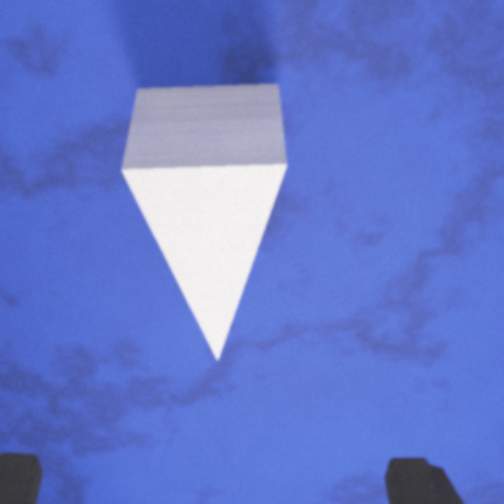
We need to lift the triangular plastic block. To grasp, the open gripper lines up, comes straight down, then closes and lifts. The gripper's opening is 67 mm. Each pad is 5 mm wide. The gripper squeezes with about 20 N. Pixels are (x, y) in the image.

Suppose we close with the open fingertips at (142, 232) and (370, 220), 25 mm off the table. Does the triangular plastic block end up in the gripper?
Yes.
